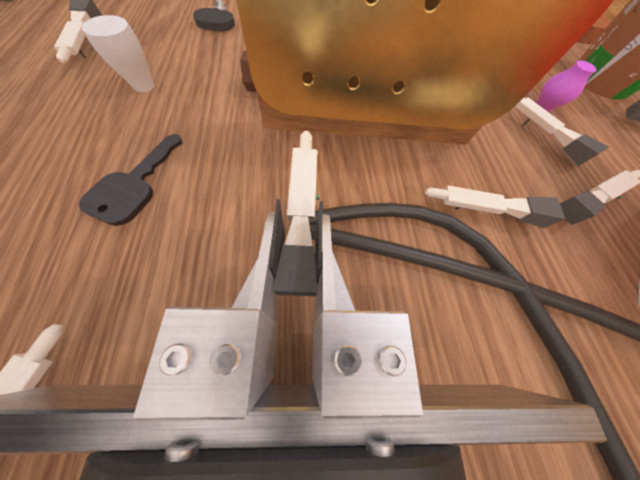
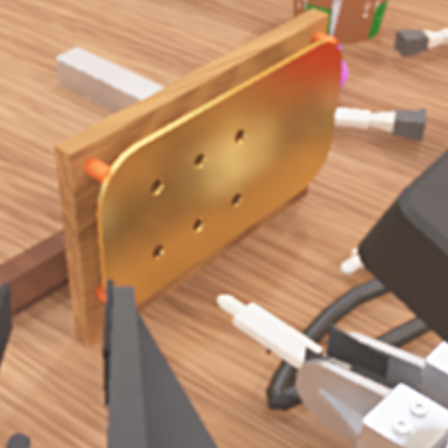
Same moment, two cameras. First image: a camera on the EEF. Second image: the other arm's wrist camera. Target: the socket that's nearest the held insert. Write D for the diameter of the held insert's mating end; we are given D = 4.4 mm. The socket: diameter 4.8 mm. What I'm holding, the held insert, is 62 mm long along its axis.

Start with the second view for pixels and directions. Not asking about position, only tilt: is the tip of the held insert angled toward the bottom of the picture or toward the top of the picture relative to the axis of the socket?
Up

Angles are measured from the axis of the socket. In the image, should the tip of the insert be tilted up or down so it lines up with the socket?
down

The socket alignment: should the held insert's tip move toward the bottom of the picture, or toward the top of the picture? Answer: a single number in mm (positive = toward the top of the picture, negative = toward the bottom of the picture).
2.3

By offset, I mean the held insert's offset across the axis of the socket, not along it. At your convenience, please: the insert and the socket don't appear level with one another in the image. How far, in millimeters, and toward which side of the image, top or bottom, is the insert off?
Toward the bottom, 2.3 mm

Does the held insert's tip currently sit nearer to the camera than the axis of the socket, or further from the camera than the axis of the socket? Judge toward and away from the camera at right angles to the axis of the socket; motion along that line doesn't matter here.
Further

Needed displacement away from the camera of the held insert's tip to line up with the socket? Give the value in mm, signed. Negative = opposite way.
-3.8
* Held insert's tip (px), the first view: [306, 133]
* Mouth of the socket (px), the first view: [307, 78]
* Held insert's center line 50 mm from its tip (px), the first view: [298, 255]
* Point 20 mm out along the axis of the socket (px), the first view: [305, 110]
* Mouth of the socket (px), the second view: [158, 251]
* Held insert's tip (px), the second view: [220, 298]
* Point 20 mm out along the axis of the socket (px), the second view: [202, 279]
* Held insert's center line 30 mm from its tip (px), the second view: [294, 347]
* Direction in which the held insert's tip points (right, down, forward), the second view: [-0.70, -0.49, 0.52]
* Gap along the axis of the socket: 27.1 mm
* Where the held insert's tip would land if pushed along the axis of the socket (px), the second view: [159, 260]
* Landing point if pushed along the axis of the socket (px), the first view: [309, 89]
